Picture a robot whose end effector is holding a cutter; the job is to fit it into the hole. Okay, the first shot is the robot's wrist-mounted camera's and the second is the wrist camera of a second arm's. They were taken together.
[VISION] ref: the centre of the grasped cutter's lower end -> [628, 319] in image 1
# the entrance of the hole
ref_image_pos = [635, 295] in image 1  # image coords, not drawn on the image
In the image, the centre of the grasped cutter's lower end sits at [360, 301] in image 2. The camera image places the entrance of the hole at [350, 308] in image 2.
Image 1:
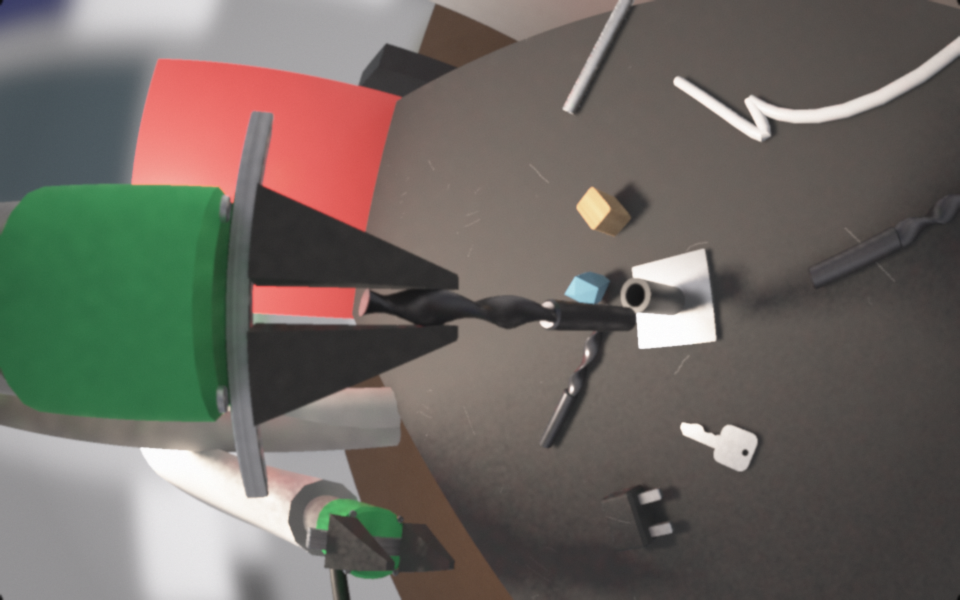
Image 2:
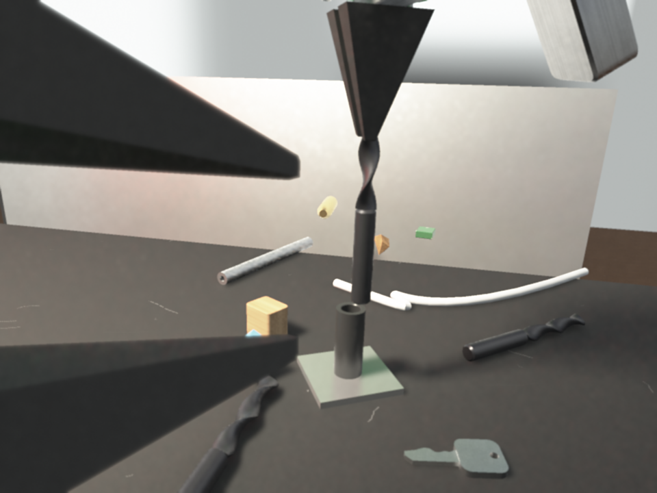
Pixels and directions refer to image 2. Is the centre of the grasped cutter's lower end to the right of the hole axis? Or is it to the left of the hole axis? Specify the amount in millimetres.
right, 5.0 mm
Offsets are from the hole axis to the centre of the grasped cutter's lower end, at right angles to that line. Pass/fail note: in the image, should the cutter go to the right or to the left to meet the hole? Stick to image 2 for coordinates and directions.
To the left
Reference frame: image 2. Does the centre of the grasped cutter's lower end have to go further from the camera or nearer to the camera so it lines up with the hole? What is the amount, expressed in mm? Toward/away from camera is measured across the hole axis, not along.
further, 10.3 mm
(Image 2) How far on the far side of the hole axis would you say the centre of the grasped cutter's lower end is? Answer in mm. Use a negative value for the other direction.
-10.3
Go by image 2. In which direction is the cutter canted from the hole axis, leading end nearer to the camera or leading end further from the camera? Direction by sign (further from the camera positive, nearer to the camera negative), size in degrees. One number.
0
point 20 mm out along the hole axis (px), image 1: [610, 291]
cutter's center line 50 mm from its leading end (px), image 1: [546, 314]
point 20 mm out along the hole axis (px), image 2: [352, 274]
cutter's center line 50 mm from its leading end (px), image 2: [365, 208]
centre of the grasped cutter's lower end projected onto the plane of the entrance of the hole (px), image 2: [359, 317]
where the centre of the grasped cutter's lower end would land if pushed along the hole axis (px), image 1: [638, 319]
